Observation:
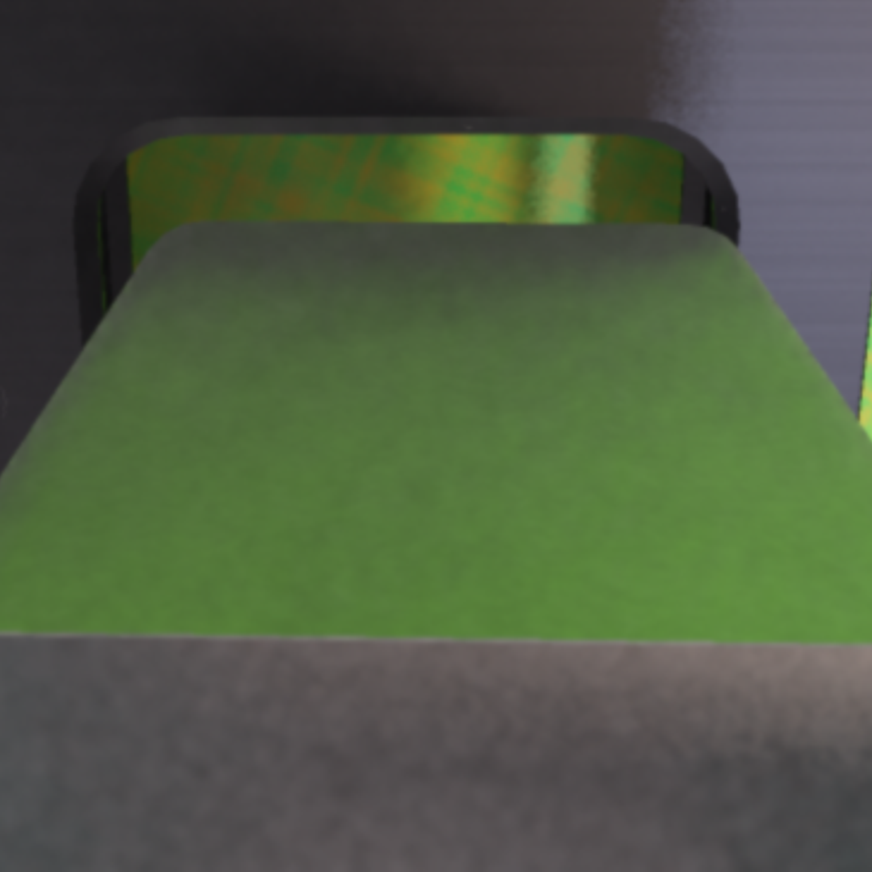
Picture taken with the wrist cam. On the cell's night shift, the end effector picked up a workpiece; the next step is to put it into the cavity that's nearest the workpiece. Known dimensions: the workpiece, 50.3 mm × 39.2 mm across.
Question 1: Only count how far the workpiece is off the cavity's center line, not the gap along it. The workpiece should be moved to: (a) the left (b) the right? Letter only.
a
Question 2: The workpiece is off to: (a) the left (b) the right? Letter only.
b
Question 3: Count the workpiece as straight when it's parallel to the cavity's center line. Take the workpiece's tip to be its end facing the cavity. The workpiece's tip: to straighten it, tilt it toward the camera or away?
Toward, by 6.3°.
